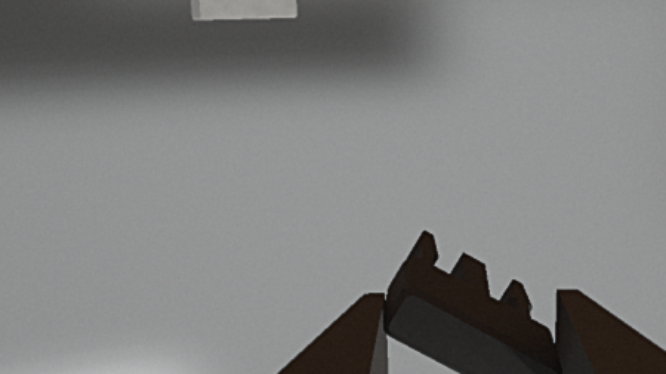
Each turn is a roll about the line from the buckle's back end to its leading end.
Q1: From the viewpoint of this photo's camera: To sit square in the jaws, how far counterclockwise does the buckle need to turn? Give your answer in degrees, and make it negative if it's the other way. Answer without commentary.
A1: 31
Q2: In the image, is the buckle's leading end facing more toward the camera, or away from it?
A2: away
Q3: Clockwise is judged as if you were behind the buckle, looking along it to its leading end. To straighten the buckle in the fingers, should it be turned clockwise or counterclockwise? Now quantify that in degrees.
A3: counterclockwise, 31 degrees
